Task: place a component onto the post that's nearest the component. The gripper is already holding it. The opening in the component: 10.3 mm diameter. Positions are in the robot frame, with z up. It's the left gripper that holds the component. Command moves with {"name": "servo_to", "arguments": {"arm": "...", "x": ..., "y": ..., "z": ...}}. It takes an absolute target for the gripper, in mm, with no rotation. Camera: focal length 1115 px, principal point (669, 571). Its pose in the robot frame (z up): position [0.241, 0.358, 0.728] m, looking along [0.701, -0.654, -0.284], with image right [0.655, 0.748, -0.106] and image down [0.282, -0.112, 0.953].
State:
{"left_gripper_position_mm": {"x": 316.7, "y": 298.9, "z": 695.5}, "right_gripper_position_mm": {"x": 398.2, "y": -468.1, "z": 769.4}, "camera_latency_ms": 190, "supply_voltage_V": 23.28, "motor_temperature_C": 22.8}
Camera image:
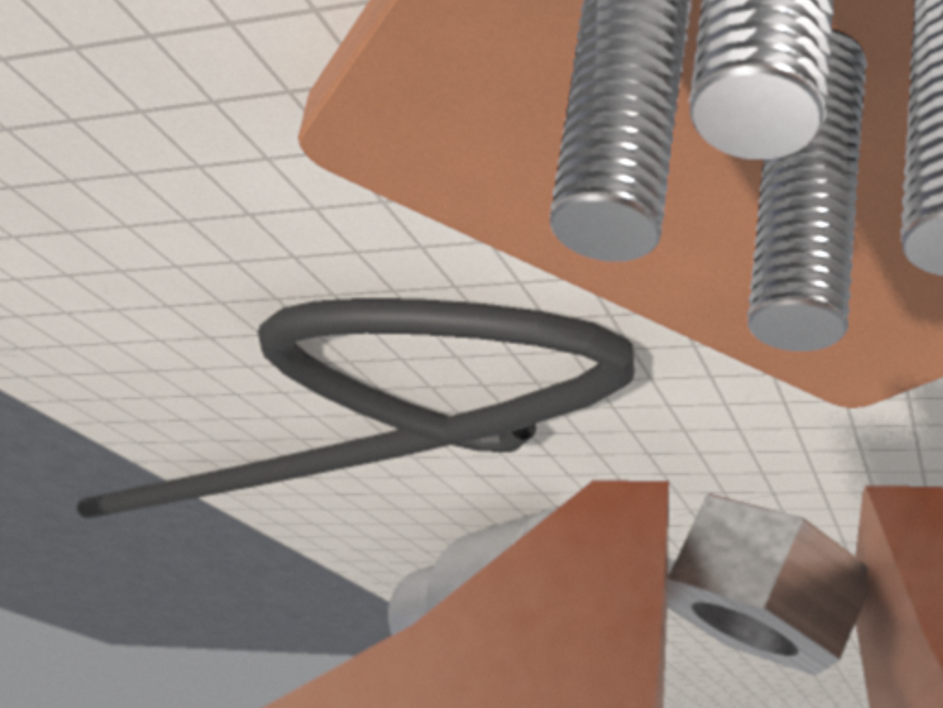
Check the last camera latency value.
190 ms

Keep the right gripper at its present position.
{"name": "servo_to", "arguments": {"arm": "right", "x": 398.2, "y": -468.1, "z": 769.4}}

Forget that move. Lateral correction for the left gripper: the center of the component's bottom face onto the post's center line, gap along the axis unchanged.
{"name": "servo_to", "arguments": {"arm": "left", "x": 318.0, "y": 297.6, "z": 695.5}}
